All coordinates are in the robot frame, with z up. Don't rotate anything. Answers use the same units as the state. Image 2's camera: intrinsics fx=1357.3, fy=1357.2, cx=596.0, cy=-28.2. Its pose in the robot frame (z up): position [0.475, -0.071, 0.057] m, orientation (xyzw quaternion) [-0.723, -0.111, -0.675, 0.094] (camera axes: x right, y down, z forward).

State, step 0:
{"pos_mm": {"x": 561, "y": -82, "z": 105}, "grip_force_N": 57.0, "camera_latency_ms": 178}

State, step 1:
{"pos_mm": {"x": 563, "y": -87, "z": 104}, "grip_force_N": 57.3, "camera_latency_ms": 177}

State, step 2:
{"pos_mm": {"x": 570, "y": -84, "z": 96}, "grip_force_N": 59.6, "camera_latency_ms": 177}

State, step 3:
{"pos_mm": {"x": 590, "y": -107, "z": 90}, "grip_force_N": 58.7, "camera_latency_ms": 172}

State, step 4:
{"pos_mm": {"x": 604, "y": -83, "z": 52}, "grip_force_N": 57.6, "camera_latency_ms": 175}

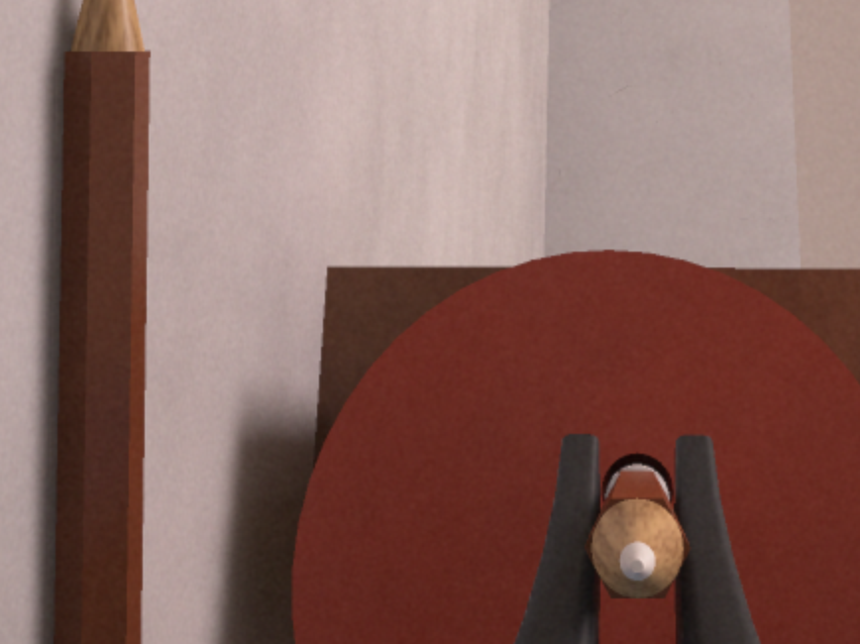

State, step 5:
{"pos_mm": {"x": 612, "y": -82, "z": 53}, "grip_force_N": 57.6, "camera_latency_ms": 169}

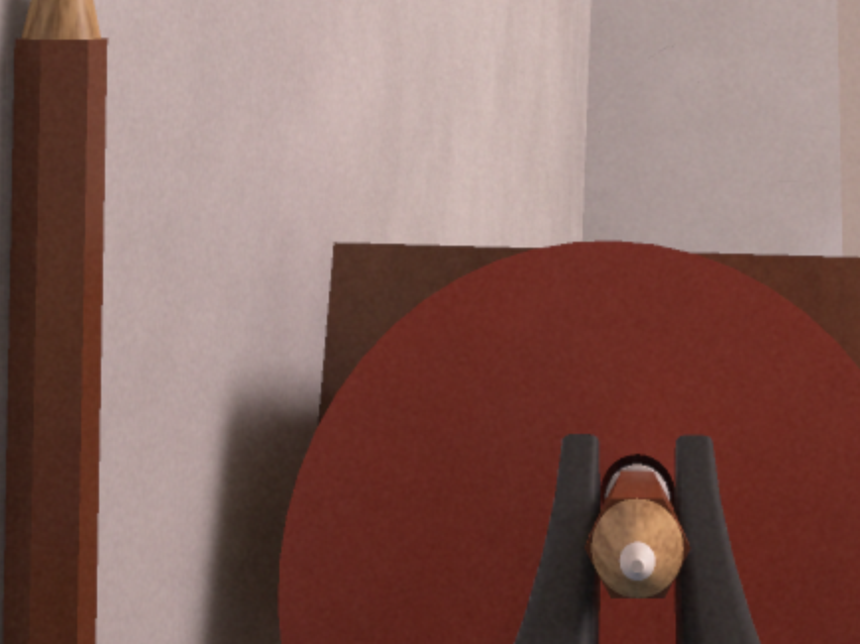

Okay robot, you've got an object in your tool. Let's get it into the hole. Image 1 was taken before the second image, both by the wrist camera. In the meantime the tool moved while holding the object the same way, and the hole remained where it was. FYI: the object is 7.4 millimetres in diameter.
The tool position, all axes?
{"x": 612, "y": -82, "z": 53}
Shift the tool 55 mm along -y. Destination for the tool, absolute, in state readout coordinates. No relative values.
{"x": 612, "y": -137, "z": 53}
